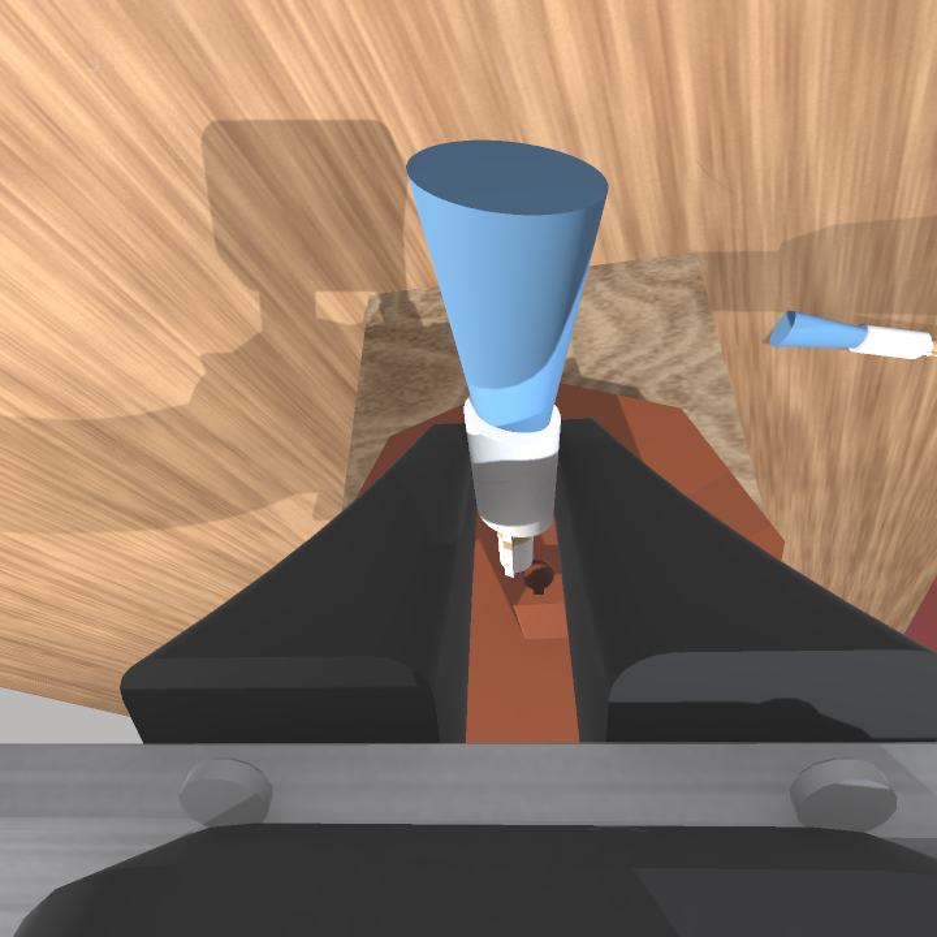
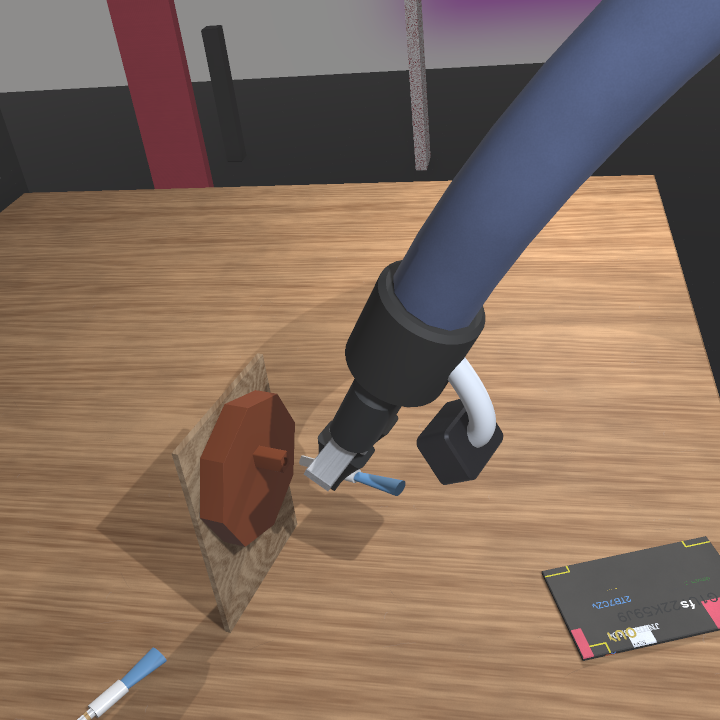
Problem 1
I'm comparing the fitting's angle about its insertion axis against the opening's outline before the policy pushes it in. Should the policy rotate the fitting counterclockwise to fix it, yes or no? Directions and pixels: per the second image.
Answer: Yes.

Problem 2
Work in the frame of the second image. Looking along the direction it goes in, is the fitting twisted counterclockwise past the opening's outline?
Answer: No.

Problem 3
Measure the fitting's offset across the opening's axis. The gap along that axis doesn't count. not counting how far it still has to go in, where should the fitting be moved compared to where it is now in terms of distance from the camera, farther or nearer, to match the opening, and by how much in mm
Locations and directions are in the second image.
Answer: nearer, 1.2 mm

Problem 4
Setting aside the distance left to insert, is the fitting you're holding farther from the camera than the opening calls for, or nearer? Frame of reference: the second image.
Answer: Farther

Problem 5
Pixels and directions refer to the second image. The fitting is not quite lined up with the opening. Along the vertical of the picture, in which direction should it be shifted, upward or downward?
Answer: Downward

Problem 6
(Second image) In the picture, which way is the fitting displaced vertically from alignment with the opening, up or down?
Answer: Up

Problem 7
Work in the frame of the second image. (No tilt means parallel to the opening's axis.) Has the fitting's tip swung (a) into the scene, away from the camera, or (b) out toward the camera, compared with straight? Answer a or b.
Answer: a

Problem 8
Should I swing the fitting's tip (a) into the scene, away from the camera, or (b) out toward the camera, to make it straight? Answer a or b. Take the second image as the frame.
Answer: b

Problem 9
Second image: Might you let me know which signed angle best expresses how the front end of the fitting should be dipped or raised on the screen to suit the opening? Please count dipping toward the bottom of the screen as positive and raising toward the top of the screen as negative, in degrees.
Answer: +4°

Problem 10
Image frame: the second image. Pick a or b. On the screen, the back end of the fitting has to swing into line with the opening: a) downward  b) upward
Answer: b

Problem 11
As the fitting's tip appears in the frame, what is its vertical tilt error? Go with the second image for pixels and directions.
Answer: Tip tilted up
